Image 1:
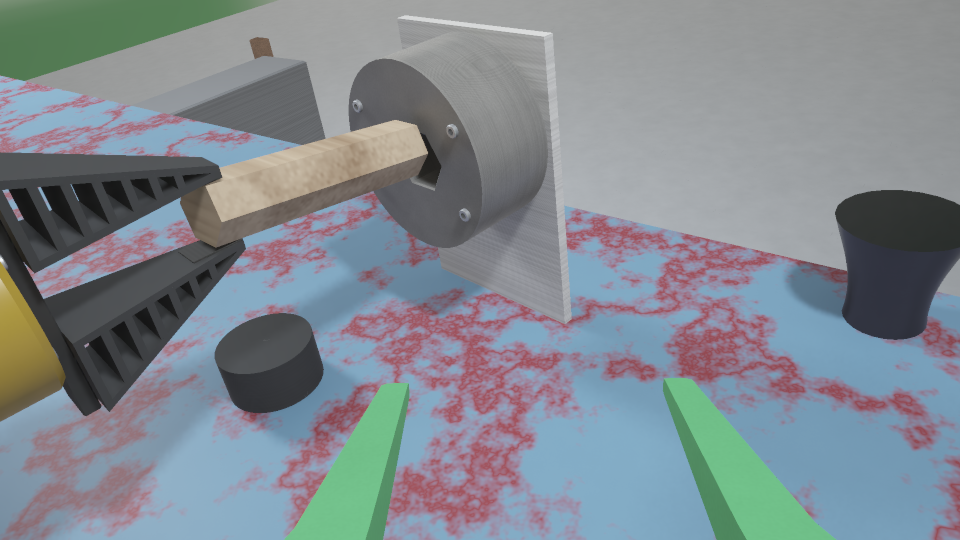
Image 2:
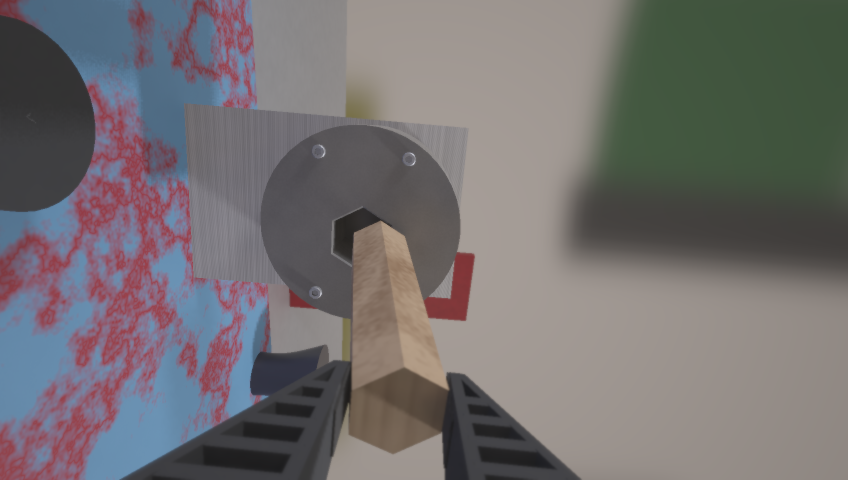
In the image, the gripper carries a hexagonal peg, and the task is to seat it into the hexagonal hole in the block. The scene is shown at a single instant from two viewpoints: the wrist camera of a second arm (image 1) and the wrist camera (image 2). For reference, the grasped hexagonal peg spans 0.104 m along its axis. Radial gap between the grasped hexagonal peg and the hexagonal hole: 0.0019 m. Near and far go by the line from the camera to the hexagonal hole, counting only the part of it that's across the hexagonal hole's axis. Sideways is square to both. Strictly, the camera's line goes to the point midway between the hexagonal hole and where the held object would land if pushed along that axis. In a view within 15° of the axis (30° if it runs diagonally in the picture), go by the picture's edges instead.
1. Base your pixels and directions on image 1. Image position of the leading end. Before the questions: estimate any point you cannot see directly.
[406, 147]

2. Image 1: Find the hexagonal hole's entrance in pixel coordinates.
[418, 159]

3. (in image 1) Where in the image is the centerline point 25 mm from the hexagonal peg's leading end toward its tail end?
[365, 160]

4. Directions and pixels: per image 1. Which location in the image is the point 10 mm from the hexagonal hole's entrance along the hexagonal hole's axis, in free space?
[402, 167]

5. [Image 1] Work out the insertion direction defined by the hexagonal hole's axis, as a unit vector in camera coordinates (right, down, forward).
[0.70, -0.45, 0.55]

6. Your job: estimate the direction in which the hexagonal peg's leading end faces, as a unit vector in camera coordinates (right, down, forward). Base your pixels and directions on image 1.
[0.63, -0.34, 0.70]

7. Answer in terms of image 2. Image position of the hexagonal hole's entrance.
[361, 239]

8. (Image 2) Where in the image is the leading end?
[378, 248]

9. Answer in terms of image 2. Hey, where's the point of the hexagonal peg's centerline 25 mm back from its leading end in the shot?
[381, 271]

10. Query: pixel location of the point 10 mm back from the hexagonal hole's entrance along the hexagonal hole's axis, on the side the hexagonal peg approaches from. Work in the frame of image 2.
[358, 245]

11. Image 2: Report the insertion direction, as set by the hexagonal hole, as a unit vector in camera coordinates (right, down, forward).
[0.01, -0.26, 0.97]

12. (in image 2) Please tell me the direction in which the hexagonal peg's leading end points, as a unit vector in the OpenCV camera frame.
[-0.14, -0.37, 0.92]

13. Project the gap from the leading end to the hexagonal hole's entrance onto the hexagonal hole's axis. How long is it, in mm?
6.4 mm

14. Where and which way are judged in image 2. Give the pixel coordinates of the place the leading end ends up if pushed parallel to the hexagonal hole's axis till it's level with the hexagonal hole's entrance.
[379, 244]

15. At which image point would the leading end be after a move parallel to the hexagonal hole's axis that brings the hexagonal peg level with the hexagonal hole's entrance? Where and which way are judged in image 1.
[417, 142]

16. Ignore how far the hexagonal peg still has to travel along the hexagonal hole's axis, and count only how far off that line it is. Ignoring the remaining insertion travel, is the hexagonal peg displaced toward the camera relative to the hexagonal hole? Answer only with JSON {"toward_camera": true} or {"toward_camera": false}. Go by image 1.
{"toward_camera": true}

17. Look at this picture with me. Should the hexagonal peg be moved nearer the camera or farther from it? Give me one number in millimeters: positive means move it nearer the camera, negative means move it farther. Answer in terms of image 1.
-5.3 mm

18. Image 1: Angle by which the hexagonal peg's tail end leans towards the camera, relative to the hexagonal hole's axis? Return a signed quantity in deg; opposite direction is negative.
10

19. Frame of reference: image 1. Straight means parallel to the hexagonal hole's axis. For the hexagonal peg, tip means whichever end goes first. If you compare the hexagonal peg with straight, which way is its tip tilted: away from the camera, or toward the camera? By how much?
Away from the camera, 10 degrees

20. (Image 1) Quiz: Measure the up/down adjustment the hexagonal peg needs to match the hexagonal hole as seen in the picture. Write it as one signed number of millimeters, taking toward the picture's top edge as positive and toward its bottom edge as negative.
-7.2 mm

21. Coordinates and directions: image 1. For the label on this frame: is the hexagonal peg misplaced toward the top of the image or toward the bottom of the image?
Top

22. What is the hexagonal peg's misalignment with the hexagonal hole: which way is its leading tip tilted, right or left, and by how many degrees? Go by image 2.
Left, 11 degrees

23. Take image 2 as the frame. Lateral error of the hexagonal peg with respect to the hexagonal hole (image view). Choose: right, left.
Right

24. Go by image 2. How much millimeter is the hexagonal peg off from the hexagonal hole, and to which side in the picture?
8.7 mm to the right
